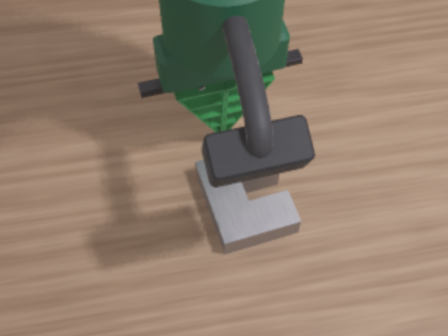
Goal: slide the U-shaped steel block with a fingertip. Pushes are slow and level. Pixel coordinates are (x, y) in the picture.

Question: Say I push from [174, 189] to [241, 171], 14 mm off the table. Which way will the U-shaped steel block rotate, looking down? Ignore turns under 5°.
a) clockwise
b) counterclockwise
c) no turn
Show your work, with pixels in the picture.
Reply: In the picture, it goes mostly right.
The center of mass is at [244, 197].
The push's line passes above the center of mass.
Pushing right, above the center of mass, turns it clockwise.
Answer: a
